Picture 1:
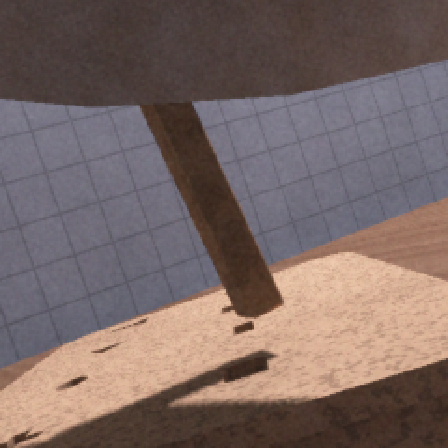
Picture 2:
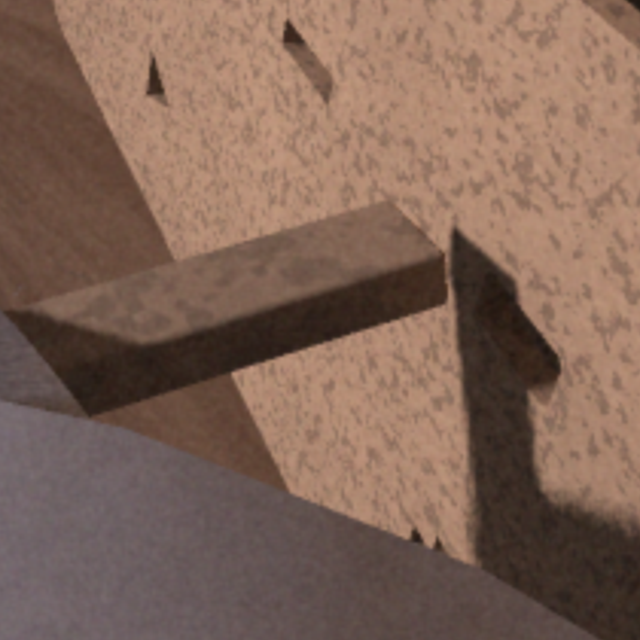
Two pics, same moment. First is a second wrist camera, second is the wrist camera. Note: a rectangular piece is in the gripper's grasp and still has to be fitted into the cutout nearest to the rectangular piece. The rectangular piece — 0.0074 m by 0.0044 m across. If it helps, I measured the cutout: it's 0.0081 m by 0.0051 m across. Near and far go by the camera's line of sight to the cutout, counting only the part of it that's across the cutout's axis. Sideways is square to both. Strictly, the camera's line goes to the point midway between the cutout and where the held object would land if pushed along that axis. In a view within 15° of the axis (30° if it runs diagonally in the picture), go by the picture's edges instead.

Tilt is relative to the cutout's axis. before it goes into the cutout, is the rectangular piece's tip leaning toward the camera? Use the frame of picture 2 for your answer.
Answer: yes
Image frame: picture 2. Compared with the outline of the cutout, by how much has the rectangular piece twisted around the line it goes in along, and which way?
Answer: Anticlockwise, 16°.
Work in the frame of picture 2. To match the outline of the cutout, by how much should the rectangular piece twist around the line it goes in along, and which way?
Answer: Clockwise, 16°.
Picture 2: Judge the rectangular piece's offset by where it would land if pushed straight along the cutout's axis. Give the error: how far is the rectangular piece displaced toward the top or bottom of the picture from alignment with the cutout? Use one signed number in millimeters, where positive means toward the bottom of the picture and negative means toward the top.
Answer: -6.9 mm
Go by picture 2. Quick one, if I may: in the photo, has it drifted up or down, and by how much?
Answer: Up, 6.9 mm
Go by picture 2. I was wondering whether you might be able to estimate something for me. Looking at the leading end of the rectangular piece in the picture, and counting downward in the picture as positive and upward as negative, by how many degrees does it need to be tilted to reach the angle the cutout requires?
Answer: +4°
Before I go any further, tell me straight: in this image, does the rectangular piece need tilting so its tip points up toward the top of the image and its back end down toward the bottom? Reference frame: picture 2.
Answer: No
